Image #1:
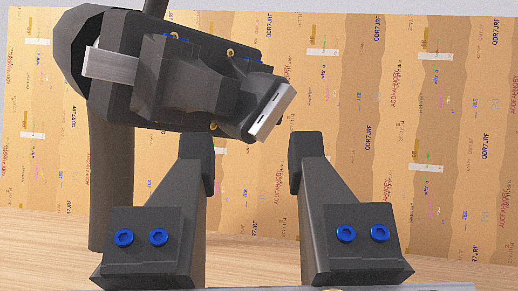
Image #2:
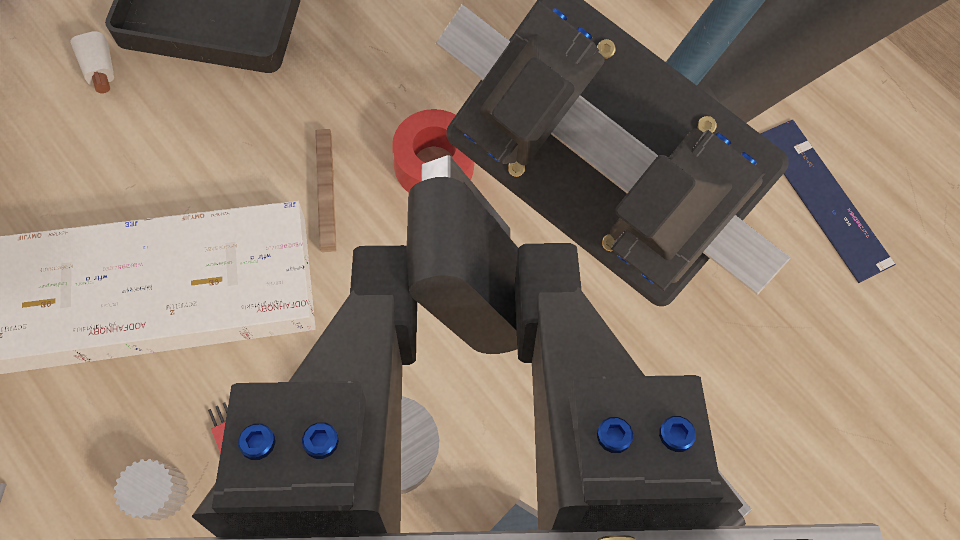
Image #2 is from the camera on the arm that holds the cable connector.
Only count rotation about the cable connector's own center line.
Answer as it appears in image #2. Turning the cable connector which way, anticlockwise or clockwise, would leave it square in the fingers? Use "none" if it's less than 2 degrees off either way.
clockwise
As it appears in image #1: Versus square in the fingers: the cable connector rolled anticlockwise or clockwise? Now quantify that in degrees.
clockwise, 27 degrees
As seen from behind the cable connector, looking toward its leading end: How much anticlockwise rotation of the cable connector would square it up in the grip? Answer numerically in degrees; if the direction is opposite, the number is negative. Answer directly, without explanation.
-27
